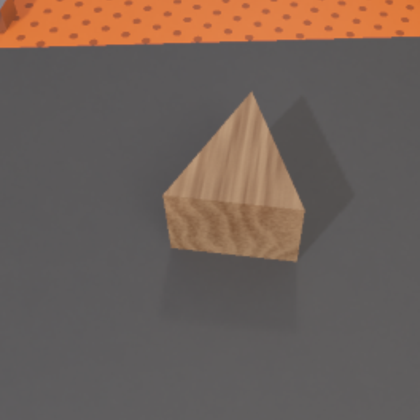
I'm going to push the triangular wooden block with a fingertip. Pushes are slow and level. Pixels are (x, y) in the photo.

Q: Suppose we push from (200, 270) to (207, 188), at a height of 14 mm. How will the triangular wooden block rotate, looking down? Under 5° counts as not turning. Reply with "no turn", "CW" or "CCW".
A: CW
